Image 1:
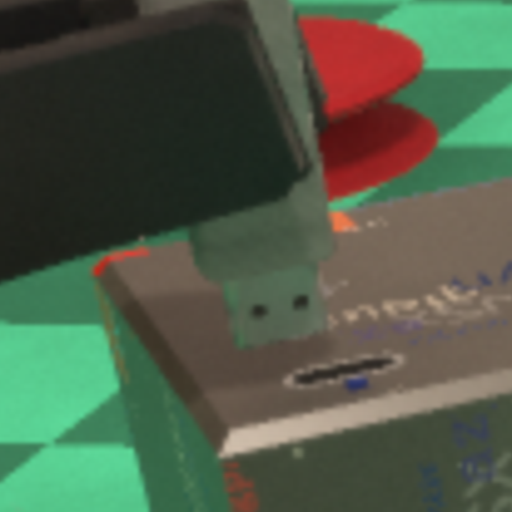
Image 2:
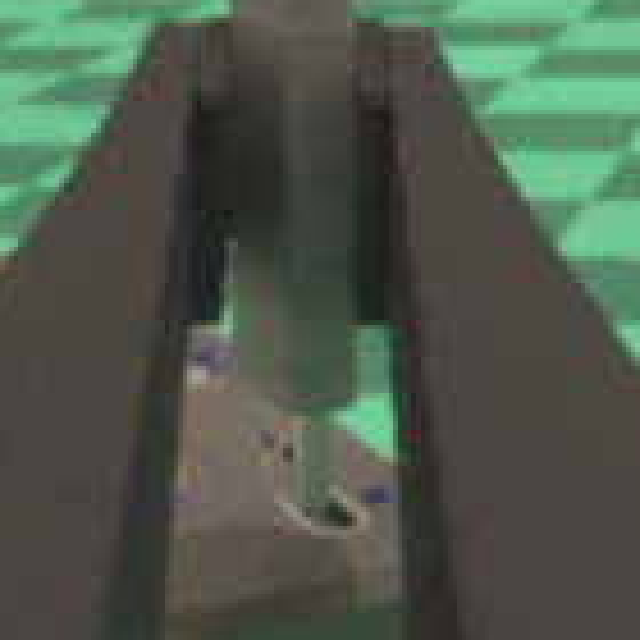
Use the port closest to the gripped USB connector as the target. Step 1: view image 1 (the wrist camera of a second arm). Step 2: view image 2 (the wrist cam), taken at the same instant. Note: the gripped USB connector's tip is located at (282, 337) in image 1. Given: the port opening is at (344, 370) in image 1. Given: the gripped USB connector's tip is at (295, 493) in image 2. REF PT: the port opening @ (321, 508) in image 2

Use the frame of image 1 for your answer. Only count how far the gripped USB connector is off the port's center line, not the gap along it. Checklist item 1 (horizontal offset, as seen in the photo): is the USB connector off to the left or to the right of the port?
Left

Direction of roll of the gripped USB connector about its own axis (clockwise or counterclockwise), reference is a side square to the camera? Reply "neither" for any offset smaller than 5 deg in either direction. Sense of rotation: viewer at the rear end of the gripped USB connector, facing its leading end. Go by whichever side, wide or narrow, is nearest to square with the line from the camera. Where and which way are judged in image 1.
Counterclockwise

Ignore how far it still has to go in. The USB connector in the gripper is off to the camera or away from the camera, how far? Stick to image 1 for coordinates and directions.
Away from the camera, 2.6 mm.

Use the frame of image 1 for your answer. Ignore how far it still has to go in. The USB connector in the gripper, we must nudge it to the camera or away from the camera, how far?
To the camera, 2.6 mm.

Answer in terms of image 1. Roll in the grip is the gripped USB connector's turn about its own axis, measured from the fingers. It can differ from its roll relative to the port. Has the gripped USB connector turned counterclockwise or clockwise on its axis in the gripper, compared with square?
Counterclockwise
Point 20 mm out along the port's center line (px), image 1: (299, 150)
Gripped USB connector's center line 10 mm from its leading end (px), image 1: (260, 229)
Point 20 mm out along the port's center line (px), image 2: (305, 225)
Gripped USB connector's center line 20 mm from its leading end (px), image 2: (291, 200)
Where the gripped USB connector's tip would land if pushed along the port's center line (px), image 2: (297, 536)
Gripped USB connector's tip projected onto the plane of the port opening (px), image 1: (289, 368)

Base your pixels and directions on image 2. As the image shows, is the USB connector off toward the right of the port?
No
